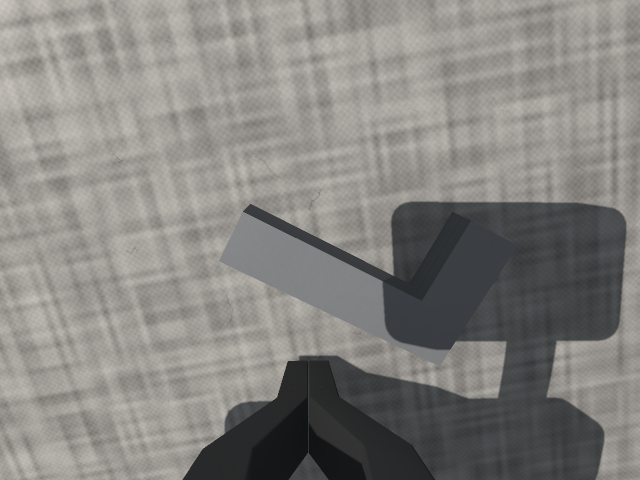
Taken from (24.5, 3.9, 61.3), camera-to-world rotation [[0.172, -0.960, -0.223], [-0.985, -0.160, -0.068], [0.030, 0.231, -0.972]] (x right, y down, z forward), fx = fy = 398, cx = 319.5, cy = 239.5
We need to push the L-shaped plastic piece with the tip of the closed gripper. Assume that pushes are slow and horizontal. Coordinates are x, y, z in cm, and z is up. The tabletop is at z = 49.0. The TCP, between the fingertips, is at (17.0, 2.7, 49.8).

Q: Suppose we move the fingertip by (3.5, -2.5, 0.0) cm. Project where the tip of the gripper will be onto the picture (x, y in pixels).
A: (405, 299)

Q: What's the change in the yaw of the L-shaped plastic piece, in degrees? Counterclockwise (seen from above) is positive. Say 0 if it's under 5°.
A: 27

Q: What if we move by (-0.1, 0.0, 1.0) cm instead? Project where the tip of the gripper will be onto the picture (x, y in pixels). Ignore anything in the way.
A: (307, 409)
